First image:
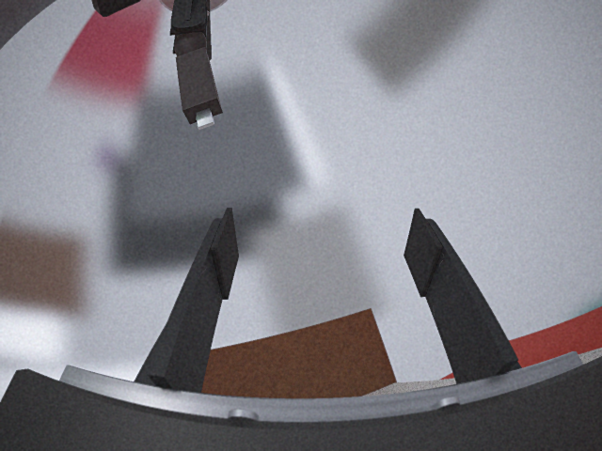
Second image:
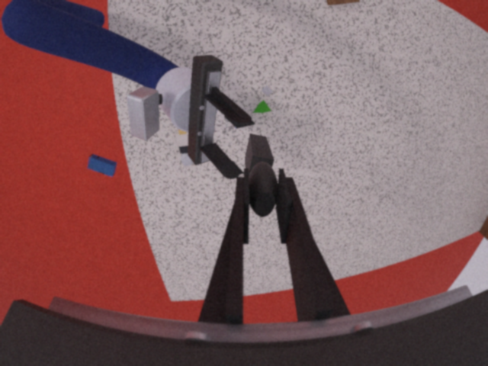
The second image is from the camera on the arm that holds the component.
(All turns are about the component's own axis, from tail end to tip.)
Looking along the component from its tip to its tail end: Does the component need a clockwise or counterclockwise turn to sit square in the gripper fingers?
Clockwise
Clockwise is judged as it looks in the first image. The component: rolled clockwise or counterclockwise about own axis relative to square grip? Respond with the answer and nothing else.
Counterclockwise
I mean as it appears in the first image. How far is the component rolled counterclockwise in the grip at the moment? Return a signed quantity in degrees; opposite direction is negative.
11
